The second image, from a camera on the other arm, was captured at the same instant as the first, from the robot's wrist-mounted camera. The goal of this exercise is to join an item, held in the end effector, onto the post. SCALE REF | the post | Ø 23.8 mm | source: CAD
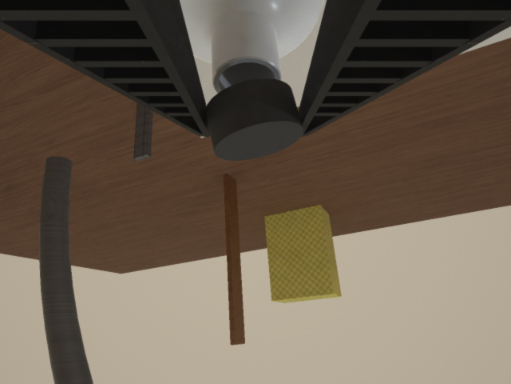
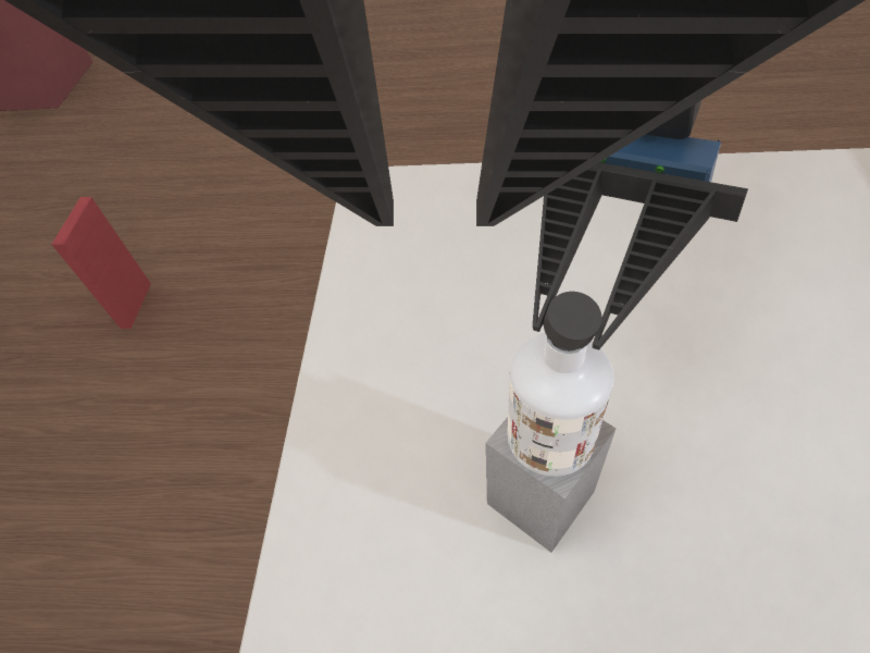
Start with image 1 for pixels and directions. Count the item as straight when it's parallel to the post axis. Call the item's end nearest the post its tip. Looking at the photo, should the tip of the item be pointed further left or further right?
It should be pointed further right.
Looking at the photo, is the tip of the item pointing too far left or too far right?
It's pointing too far left.
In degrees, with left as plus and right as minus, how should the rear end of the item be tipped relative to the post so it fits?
+9°
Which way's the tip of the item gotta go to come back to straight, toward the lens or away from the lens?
Away
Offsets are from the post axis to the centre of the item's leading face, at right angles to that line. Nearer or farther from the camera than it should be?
nearer
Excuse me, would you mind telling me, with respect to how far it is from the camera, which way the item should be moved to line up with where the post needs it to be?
Farther from the camera
